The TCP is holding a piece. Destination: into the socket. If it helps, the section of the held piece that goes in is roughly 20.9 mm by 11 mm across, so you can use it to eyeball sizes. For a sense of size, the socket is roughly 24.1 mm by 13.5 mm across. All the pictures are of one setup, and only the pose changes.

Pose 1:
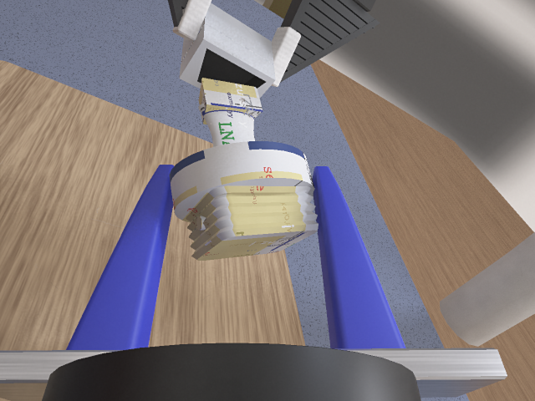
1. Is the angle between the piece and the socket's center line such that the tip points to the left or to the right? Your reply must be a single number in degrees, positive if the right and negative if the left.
-11
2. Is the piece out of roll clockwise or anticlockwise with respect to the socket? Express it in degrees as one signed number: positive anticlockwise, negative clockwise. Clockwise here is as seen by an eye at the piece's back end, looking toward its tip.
+8
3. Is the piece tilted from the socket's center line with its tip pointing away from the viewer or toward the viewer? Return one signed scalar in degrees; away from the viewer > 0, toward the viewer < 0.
-13
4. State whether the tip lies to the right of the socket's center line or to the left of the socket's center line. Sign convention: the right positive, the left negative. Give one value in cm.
-0.14

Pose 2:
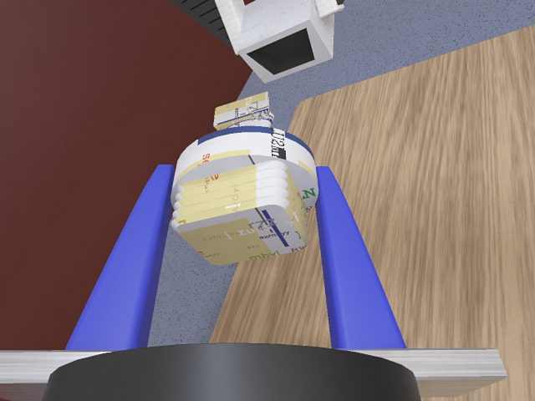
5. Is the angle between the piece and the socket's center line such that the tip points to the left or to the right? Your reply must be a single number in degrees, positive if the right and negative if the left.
-5
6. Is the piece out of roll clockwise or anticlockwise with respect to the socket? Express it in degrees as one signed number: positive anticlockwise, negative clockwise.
-12
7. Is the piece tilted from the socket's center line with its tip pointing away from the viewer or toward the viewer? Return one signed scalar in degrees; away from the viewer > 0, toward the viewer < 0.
+14
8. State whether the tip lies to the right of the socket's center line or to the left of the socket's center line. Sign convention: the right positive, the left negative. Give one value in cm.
-1.10

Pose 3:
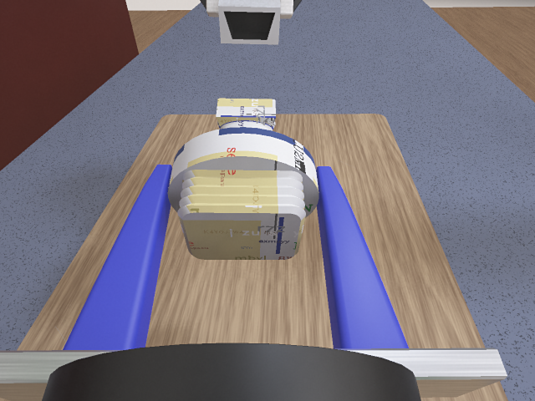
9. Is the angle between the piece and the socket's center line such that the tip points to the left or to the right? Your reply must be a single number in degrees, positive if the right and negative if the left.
0
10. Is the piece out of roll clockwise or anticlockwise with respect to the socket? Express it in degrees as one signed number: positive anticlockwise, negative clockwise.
0
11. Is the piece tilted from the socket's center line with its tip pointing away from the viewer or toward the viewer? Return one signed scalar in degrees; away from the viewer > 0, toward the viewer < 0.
0
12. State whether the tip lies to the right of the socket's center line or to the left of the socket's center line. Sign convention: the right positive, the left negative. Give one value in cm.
0.00

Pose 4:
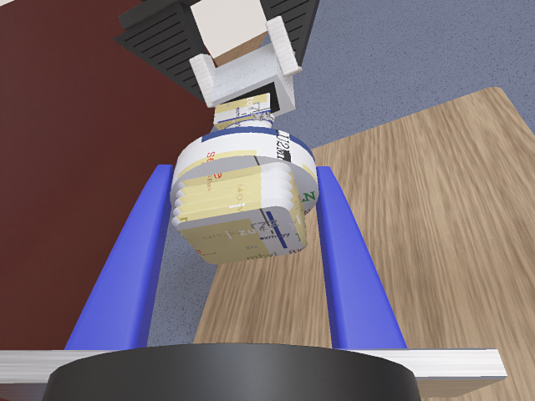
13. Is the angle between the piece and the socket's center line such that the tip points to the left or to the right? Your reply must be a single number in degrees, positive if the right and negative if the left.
0
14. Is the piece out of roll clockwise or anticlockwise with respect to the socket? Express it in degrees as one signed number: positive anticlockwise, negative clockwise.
-10
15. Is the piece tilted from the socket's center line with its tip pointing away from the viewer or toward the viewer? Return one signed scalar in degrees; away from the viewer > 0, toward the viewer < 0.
0
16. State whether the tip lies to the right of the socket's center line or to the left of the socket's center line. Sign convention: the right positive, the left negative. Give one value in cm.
-0.27

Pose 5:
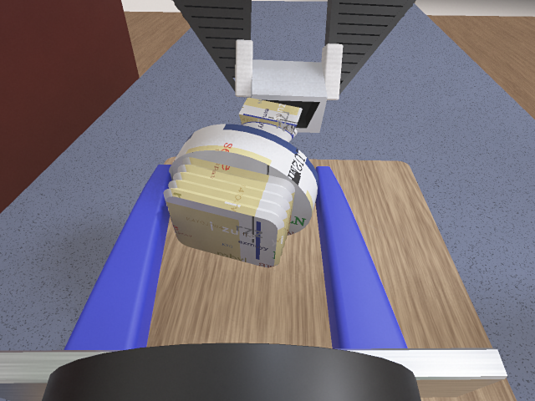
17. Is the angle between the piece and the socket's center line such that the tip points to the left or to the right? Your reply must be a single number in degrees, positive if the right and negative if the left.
+16
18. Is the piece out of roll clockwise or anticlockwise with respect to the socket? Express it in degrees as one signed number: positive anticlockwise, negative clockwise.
+1
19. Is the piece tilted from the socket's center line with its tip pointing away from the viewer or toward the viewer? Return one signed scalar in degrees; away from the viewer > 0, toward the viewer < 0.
+3
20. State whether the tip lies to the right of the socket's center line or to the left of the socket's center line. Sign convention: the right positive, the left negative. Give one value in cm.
-0.51

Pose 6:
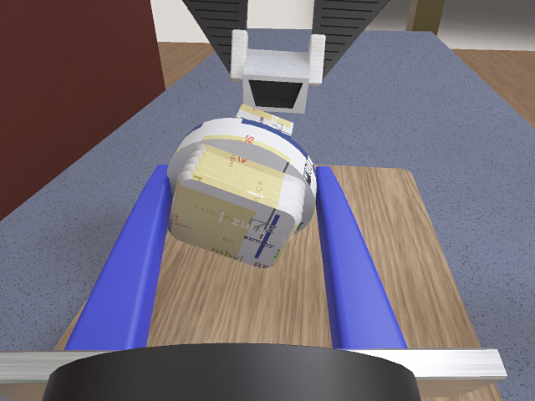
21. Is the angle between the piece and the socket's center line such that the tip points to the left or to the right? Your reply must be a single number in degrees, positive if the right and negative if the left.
+6
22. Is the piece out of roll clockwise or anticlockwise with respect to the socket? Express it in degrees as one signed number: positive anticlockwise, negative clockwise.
-16
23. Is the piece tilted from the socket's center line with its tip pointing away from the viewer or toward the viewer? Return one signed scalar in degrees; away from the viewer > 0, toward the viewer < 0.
+6
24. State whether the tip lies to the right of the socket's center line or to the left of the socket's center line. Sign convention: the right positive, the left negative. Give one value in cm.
-0.35
